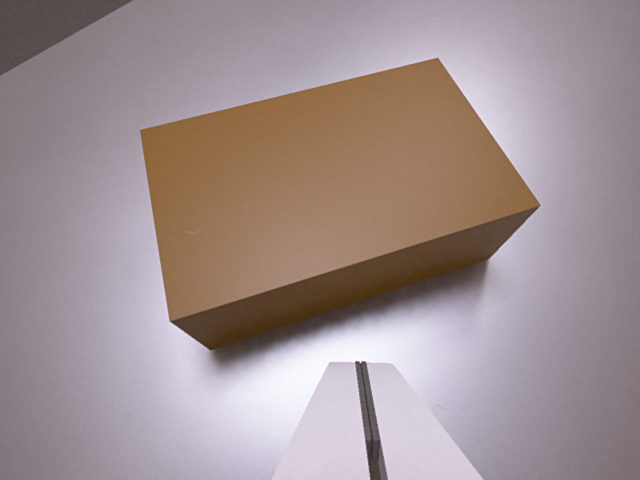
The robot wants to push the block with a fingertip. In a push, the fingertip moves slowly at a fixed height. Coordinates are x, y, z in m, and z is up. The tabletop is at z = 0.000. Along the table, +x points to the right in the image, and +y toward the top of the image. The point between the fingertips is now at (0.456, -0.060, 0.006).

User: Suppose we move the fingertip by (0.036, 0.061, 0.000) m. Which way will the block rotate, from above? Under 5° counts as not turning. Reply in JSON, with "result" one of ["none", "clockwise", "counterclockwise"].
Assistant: {"result": "counterclockwise"}
